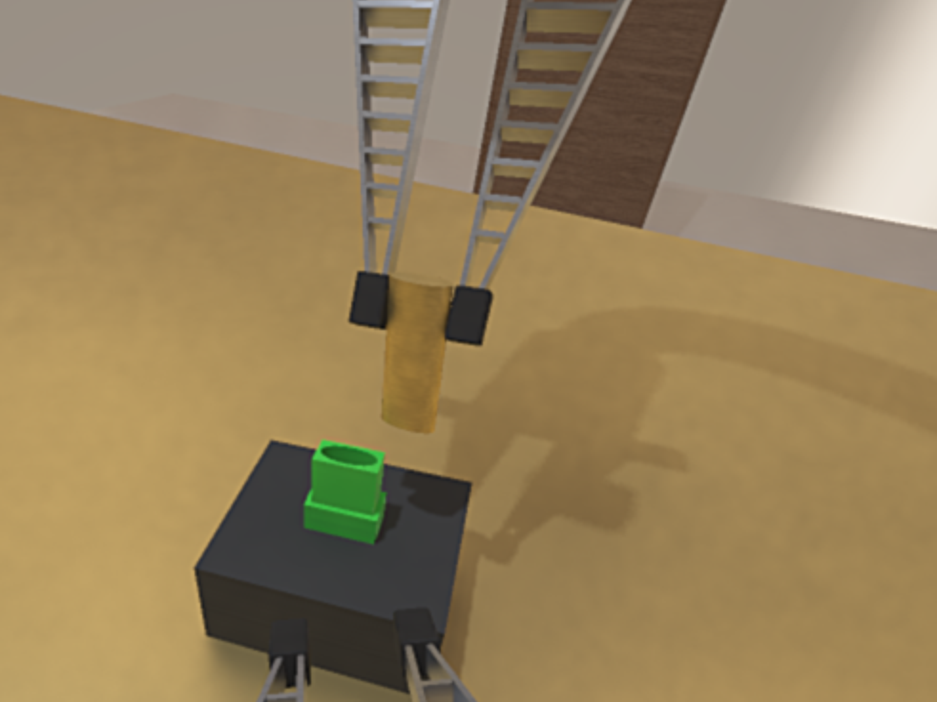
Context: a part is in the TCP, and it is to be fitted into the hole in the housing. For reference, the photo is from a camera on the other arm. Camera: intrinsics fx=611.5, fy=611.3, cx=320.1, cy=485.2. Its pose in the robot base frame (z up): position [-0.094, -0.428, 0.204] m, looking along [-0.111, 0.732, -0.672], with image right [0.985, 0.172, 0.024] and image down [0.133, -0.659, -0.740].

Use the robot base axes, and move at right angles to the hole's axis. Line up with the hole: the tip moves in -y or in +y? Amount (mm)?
-y, 2.6 mm

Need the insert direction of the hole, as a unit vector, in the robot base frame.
[0.00, 0.00, -1.00]

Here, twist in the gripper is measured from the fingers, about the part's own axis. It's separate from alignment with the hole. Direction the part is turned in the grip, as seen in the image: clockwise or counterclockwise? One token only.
clockwise

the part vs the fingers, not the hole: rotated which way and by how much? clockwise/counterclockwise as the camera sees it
clockwise, 9°

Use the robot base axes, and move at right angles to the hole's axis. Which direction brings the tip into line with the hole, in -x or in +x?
-x

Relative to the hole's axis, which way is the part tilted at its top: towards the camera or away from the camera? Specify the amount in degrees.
Away, 3°

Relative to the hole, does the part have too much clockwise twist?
Yes.

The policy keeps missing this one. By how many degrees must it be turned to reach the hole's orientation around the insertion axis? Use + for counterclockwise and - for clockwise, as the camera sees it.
13°

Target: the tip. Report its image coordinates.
(407, 423)

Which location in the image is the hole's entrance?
(348, 455)

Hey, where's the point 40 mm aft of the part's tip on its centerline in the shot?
(418, 304)

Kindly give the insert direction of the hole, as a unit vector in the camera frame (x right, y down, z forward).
[-0.02, 0.74, 0.67]

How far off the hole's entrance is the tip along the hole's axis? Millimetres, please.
14.2 mm

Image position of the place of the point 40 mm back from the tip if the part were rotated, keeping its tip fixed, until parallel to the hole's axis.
(424, 308)

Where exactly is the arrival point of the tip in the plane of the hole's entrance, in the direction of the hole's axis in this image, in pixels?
(402, 457)
